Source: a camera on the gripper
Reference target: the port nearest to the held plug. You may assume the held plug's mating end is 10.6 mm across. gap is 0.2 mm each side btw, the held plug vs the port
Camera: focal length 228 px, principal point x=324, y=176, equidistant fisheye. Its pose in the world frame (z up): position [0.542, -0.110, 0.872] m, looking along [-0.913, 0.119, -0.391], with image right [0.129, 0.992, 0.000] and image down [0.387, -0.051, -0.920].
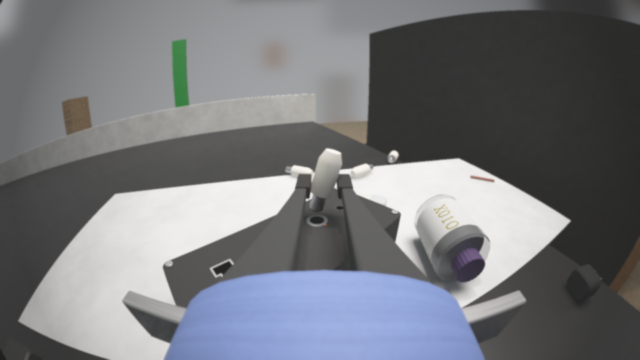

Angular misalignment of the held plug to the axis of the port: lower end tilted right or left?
Left
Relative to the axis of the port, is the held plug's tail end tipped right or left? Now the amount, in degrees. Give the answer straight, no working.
16 deg right
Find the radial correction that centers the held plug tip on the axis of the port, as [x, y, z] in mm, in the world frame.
[4.3, 0.6, 0.0]
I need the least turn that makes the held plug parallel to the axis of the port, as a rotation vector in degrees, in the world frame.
[17, 3, 0]
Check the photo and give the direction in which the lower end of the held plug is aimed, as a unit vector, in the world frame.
[0.05, -0.29, -0.96]
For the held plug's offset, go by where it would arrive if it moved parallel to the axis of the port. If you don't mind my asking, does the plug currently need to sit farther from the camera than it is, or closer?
closer
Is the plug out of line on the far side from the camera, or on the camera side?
On the far side from the camera, 4 mm.
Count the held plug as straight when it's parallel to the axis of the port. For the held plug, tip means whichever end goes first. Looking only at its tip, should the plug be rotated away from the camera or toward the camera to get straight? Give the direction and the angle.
Away from the camera, 4°
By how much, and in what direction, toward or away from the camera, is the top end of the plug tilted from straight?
4° away from the camera
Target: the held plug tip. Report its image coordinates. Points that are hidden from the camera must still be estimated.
x=315, y=209
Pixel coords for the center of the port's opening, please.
x=317, y=220
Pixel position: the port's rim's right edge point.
x=324, y=220
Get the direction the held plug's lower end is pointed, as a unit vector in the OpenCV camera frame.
[-0.28, 0.91, 0.29]
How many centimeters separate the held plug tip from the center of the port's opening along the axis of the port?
0.7 cm
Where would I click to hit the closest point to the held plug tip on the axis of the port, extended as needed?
x=316, y=212
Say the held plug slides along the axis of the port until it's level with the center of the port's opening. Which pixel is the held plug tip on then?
x=315, y=217
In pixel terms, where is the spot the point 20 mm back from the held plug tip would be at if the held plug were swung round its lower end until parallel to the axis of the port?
x=315, y=185
